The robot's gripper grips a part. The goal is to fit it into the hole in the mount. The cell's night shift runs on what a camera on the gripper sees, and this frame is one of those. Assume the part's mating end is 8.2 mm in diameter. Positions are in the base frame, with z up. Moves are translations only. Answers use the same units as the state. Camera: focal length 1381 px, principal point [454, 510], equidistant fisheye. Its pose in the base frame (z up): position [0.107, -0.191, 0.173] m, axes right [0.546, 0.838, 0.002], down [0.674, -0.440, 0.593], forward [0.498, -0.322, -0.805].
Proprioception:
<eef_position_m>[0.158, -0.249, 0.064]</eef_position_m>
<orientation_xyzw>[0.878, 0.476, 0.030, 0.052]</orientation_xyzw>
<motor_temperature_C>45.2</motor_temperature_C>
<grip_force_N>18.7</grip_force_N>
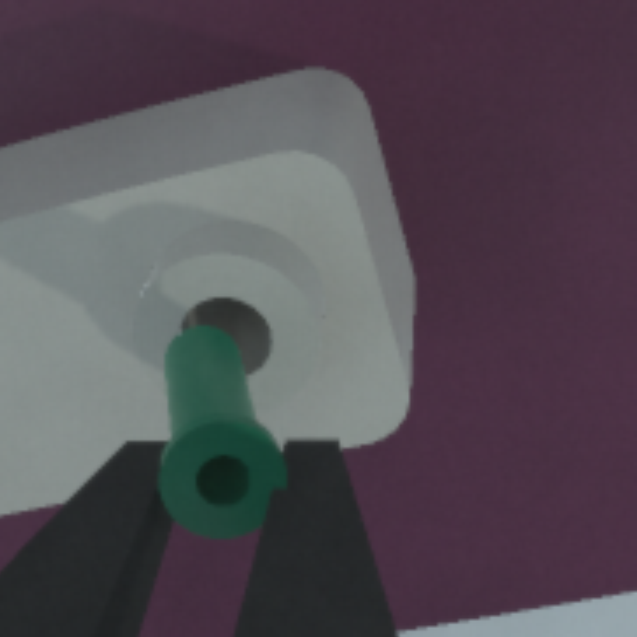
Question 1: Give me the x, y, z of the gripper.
[0.158, -0.249, 0.064]
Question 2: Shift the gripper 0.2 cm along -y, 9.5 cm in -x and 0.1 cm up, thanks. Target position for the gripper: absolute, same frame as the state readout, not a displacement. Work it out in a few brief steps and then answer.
Now at [0.158, -0.249, 0.064]
Move by [-0.095, -0.002, 0.001]
x: 0.158 - 0.095 = 0.063
y: -0.249 - 0.002 = -0.251
z: 0.064 + 0.001 = 0.065
Final answer: [0.063, -0.251, 0.065]
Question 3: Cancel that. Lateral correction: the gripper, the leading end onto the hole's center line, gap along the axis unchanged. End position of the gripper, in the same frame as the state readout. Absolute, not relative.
[0.158, -0.246, 0.064]
